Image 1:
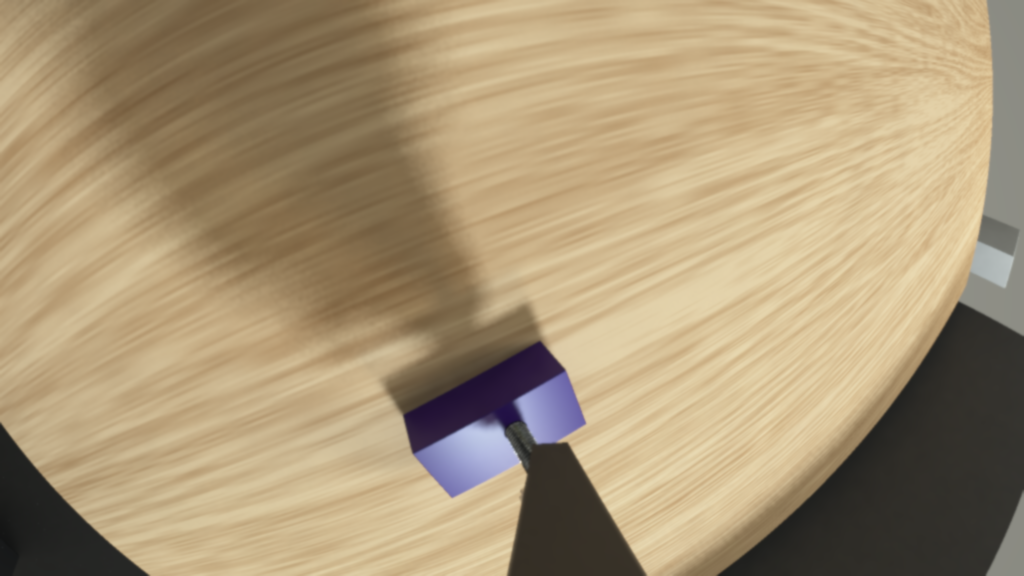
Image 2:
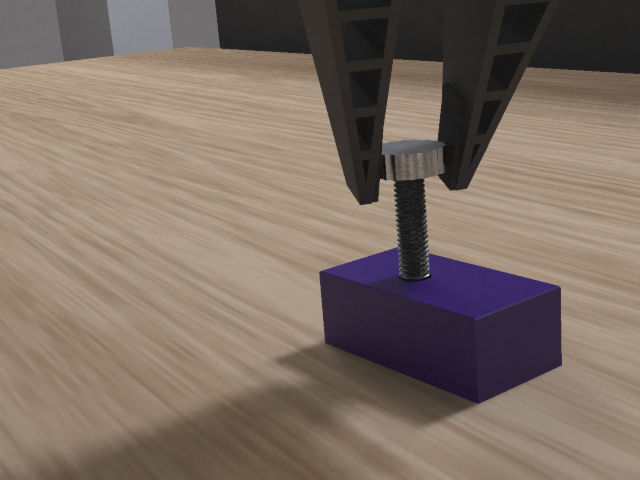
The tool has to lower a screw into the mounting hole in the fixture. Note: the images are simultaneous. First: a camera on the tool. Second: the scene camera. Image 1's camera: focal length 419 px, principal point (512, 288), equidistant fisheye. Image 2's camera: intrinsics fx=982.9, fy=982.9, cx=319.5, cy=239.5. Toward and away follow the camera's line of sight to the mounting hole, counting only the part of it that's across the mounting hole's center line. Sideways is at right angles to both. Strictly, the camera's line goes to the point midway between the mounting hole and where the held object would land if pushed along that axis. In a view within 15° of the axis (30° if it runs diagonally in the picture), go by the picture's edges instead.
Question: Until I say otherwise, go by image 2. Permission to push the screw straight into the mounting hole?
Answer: Yes. It's lined up and straight, so slide it straight in.
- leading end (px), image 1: (515, 430)
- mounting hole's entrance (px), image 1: (515, 430)
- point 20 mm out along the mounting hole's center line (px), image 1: (540, 471)
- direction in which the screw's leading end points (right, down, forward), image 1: [-0.36, -0.36, 0.86]
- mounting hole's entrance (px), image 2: (415, 276)
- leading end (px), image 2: (414, 275)
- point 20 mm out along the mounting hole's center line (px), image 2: (410, 199)
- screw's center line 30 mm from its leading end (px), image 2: (407, 159)
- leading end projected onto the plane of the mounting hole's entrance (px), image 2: (414, 276)
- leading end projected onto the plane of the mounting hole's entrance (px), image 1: (515, 430)
